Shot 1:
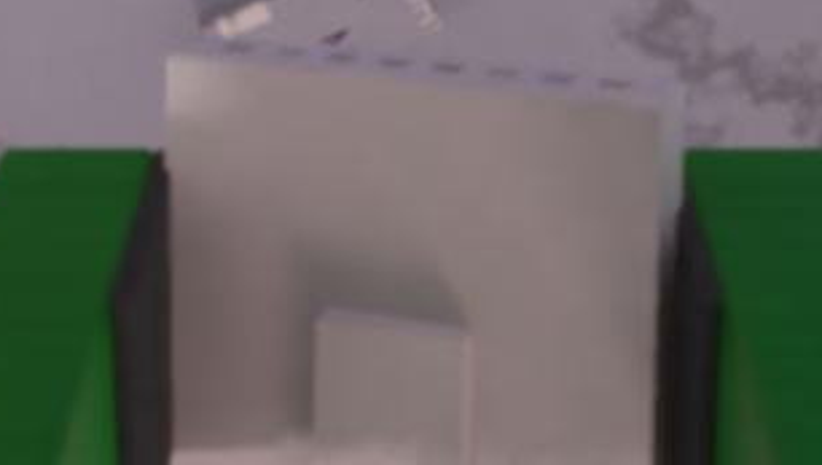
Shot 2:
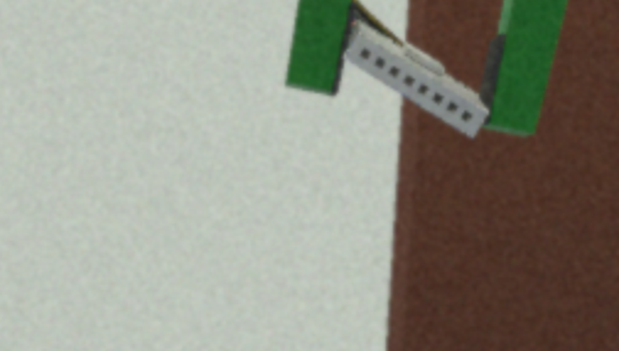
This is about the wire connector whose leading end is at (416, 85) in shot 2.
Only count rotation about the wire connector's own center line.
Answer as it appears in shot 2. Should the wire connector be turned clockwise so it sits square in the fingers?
No
